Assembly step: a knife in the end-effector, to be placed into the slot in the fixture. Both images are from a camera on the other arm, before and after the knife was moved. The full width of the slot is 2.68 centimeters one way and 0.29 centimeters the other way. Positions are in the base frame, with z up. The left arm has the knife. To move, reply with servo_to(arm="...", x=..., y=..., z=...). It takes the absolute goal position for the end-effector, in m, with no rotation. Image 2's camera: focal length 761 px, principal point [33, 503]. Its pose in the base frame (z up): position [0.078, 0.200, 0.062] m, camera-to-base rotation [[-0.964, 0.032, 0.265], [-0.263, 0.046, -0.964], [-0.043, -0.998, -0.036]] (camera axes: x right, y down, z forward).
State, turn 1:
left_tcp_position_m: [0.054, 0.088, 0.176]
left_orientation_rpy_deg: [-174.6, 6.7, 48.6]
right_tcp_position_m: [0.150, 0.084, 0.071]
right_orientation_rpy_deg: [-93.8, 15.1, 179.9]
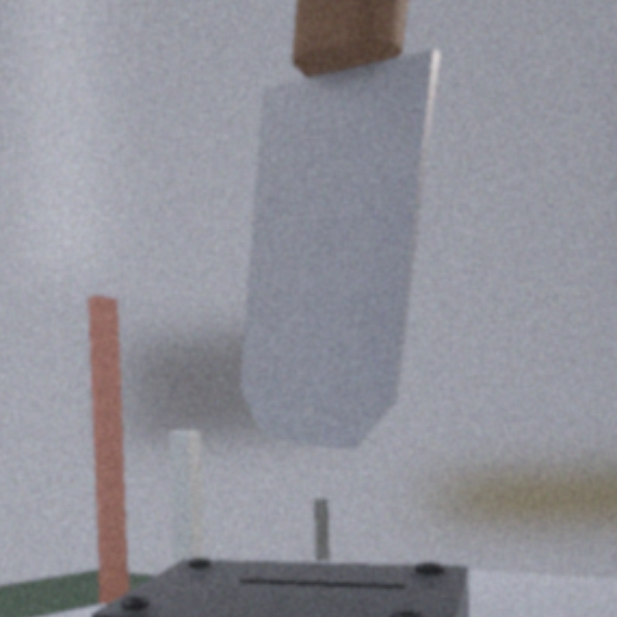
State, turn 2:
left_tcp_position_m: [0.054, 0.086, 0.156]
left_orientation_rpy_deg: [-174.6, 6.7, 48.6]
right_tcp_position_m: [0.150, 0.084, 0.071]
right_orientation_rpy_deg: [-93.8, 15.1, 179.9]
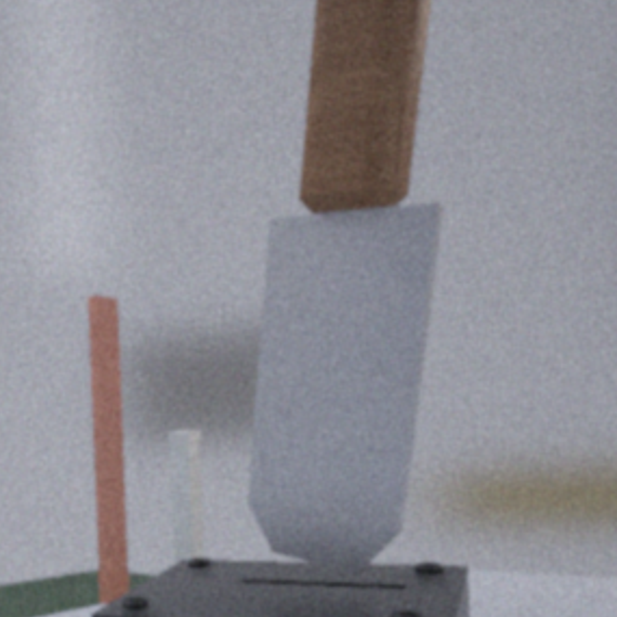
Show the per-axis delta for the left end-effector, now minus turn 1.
[0.000, -0.002, -0.020]
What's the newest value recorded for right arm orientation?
[-93.8, 15.1, 179.9]
